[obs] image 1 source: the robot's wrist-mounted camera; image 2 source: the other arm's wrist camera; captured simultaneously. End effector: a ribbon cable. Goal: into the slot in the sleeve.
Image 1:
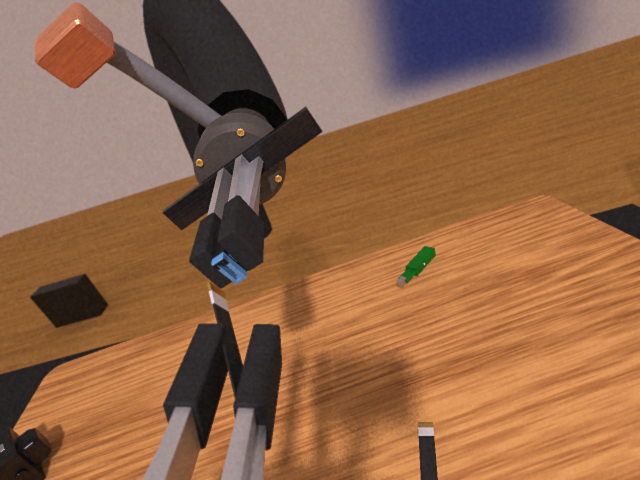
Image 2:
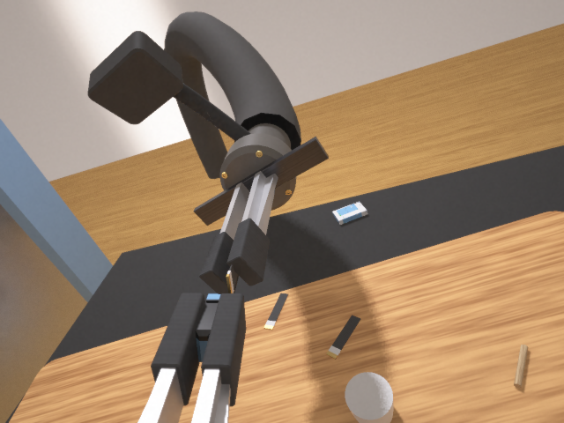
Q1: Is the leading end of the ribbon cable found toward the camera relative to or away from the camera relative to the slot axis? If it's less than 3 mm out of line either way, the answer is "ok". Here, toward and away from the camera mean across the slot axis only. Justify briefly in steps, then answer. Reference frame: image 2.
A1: Image 2: tip at [228, 287], slot at [217, 308]
Image 1: tip at [215, 287], slot at [229, 272]
Let g be the gap along the axis, d the offset away from image 2's camera, and s the offset to the right in image 2
s ≈ 2.2 mm
In image 2 it looks 10.4 mm out along the axis: 0.63 g - 0.78 d + 0.01 s = 10.4
In image 1 it looks 6.5 mm out along the axis: 0.67 g + 0.38 d + 0.64 s = 6.5
Solving: g = 10.4 mm, d = -4.9 mm
Answer: toward
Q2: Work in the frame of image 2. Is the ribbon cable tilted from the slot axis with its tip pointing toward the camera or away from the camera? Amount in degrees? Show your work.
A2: Tip at [228, 287]
20 mm back along its center line: [233, 274]
If it were straight, that would be at [235, 265]
The difference has a component of 9.0 px away from the camera
At about 1.66 px/mm, that's 9.0 / 1.66 = 5.4 mm
Its rear end leans asin(5.4 / 20) = 16° that way, so its tip points toward the camera
Answer: toward, 16 degrees
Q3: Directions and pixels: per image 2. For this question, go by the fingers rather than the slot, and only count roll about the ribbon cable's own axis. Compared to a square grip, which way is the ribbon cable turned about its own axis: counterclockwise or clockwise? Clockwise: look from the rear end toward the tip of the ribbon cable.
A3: counterclockwise
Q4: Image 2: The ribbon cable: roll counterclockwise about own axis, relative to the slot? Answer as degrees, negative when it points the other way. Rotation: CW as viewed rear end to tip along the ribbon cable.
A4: -7
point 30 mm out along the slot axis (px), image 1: [228, 326]
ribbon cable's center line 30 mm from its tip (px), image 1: [232, 353]
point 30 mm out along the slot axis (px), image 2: [228, 272]
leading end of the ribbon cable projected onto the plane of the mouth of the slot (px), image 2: [225, 300]
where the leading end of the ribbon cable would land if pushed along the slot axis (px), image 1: [216, 270]
